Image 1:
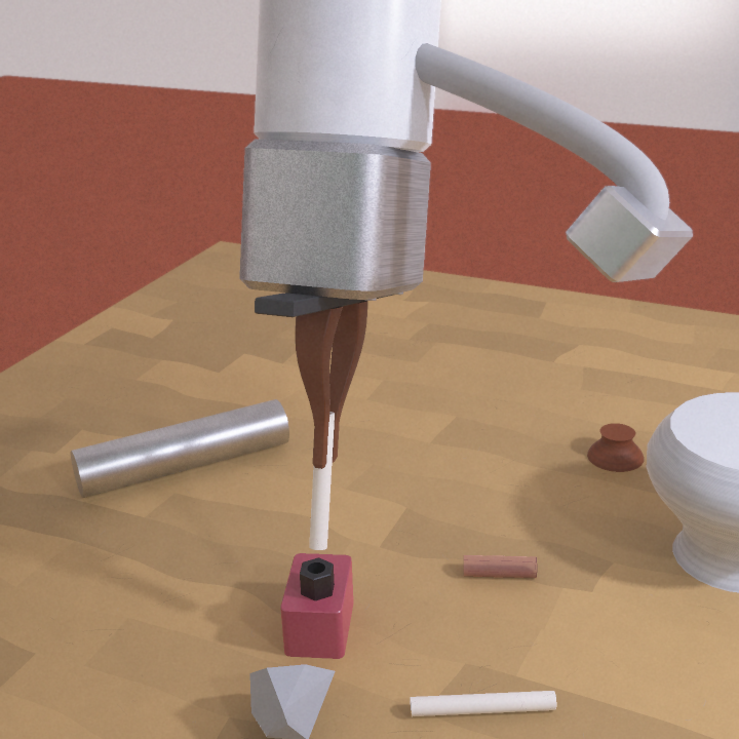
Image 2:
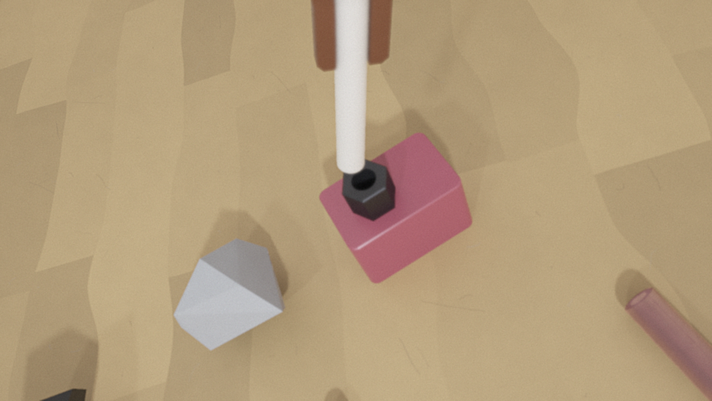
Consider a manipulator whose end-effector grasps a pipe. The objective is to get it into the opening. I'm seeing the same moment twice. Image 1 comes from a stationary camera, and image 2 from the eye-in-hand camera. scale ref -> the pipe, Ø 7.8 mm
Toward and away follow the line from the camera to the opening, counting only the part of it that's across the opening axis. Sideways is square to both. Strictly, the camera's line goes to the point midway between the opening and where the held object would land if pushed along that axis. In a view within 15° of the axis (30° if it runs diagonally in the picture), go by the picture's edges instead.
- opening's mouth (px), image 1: [316, 567]
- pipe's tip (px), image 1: [318, 547]
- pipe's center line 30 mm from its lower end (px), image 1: [321, 480]
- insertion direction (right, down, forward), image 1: [0.03, 0.89, 0.45]
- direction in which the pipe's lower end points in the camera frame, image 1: [-0.06, 0.98, 0.17]
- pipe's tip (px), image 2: [350, 162]
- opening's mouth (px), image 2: [363, 179]
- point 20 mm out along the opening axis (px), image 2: [343, 140]
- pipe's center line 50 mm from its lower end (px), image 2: [350, 14]
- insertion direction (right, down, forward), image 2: [0.30, 0.51, 0.80]
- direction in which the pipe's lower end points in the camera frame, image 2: [0.00, 0.61, 0.79]
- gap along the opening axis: 12.2 mm
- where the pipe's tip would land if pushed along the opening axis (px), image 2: [362, 185]
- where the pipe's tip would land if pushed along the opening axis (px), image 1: [319, 569]
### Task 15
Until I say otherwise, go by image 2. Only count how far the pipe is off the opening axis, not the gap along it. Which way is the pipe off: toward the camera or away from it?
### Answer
Toward the camera, 1.7 mm.
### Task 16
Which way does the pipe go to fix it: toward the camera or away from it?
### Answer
Away from the camera, 1.7 mm.
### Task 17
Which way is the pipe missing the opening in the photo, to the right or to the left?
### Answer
It's missing it to the left.
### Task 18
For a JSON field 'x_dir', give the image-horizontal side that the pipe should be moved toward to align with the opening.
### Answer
right
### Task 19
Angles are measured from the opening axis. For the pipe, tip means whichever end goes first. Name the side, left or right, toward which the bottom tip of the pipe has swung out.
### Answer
left
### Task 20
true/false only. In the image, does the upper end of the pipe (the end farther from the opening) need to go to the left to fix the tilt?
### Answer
true
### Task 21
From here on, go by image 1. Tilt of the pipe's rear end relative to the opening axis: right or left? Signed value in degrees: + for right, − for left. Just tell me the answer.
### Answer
6
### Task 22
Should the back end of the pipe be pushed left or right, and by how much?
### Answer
Left, 6°
